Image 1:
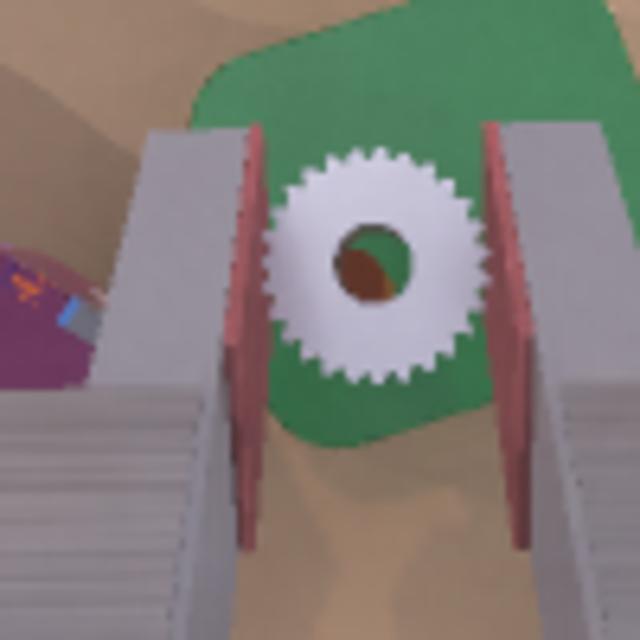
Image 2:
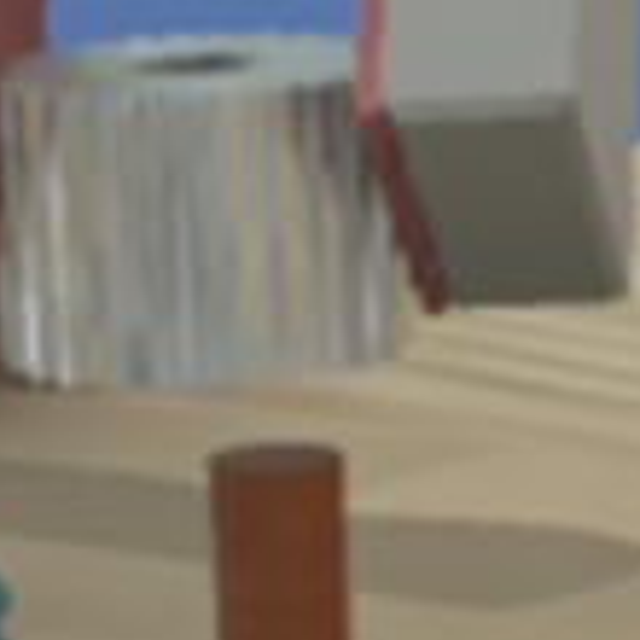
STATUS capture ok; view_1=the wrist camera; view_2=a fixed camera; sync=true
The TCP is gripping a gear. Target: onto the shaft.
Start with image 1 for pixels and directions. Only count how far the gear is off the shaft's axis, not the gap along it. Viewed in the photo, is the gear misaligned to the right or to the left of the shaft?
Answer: Right

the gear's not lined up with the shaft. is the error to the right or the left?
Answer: to the right

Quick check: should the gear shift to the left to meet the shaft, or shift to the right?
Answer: It should shift to the left.

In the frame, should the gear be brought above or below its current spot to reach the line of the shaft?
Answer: Below
